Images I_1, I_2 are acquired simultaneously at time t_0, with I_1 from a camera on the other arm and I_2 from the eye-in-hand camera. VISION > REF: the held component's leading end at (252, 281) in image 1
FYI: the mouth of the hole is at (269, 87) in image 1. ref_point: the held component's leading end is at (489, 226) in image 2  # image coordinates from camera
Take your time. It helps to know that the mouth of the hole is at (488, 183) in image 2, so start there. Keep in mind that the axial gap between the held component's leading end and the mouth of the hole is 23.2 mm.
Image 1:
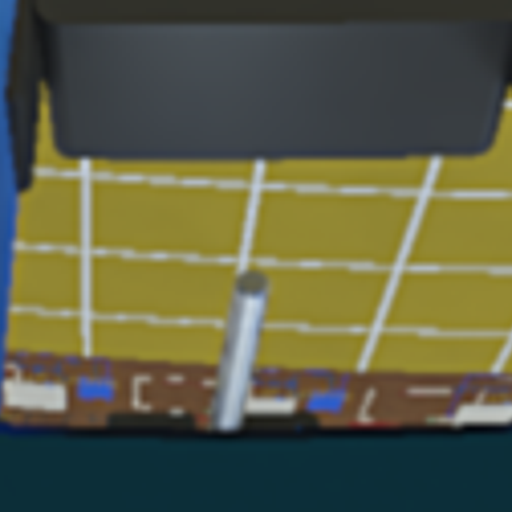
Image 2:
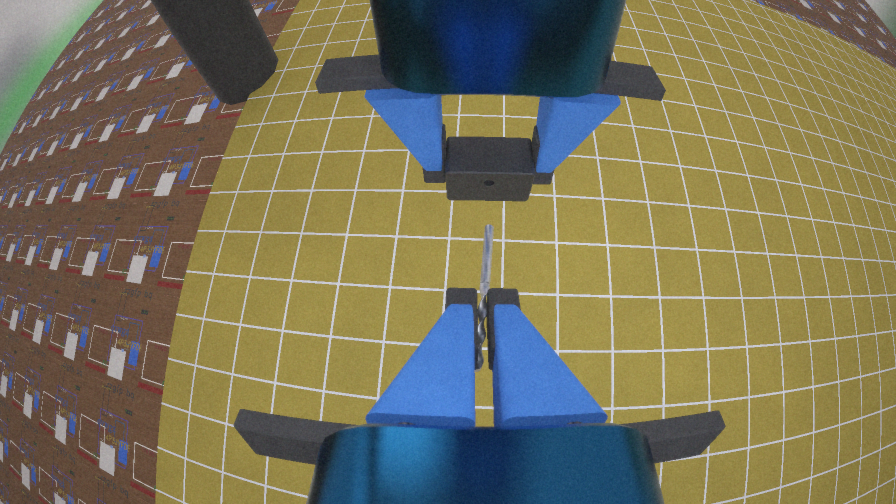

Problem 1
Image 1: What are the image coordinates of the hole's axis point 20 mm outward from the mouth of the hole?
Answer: (261, 208)

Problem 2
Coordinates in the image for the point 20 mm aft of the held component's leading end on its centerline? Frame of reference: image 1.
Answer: (229, 399)

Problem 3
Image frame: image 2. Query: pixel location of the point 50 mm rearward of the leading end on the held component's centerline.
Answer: (478, 356)

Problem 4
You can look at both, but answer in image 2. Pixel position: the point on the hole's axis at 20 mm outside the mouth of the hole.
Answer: (490, 226)

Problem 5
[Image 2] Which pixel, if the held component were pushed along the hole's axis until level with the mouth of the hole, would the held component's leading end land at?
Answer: (488, 175)

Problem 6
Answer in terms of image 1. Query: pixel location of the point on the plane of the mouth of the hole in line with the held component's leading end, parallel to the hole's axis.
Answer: (262, 148)

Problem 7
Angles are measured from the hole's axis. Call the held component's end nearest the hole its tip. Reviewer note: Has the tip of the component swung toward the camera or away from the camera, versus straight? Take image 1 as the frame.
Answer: The tip has swung 10° away from the camera.

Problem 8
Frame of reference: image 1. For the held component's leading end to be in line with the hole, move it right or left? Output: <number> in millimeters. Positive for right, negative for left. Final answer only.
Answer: 0.2

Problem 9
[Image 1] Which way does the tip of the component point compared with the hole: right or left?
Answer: Right

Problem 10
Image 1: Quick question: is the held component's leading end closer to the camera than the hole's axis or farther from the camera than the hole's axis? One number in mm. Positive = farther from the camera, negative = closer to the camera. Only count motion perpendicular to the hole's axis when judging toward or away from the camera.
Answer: -6.1

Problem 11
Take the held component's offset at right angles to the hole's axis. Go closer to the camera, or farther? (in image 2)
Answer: Farther.
